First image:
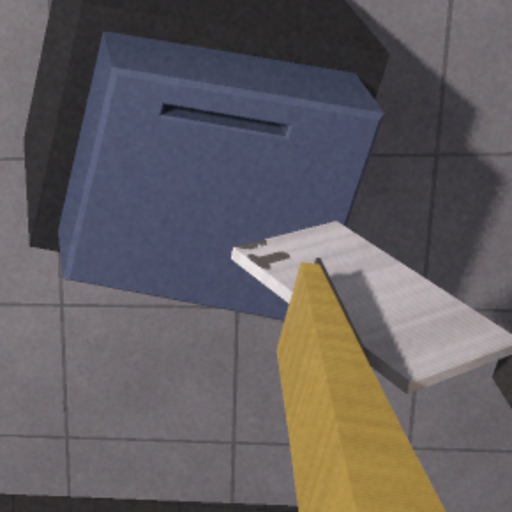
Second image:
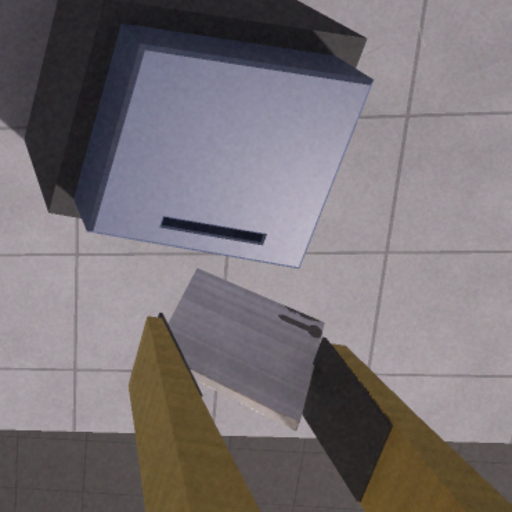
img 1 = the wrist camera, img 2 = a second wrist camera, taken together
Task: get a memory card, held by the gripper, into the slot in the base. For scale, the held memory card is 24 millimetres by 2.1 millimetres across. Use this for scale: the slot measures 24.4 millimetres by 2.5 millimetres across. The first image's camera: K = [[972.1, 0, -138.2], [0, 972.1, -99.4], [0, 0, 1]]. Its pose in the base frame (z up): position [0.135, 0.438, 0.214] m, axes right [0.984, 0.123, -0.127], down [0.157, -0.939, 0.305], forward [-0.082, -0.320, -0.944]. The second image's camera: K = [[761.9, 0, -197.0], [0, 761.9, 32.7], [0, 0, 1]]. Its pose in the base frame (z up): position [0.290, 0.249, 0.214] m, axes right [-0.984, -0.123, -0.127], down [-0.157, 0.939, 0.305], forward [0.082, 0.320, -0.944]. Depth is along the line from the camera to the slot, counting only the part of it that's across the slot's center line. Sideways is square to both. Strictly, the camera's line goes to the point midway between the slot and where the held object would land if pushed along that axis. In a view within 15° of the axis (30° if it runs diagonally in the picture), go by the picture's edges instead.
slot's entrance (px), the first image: (225, 121)
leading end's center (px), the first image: (284, 238)
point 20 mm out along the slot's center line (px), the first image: (250, 179)
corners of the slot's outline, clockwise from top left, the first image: (164, 105), (289, 126), (286, 137), (162, 116)
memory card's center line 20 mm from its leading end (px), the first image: (390, 313)
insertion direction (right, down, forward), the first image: [0.13, -0.31, 0.94]
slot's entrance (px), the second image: (212, 230)
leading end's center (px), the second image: (257, 297)
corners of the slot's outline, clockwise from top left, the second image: (164, 217), (264, 235), (261, 243), (161, 226)
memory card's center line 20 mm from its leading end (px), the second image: (236, 351)
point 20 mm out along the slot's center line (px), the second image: (246, 279)
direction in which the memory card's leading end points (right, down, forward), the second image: [0.63, -0.26, 0.73]
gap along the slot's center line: 32 mm
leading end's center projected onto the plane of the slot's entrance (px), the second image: (201, 217)
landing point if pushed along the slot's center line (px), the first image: (239, 138)

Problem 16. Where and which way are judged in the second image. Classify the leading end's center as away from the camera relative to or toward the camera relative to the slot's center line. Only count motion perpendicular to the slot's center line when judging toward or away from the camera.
toward

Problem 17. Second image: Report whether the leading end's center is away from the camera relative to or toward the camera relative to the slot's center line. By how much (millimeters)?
5 mm toward

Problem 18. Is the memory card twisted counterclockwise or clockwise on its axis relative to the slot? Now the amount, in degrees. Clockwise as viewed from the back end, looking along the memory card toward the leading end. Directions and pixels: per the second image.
2 degrees counterclockwise

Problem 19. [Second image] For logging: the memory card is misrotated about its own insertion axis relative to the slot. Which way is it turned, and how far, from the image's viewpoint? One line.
counterclockwise 2 degrees

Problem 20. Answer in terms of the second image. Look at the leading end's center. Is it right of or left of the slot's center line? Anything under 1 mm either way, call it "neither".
neither

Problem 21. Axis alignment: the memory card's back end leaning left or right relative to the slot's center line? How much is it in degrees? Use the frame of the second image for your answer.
26 degrees left

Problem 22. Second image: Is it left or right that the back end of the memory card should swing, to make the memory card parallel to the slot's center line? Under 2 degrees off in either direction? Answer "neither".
right
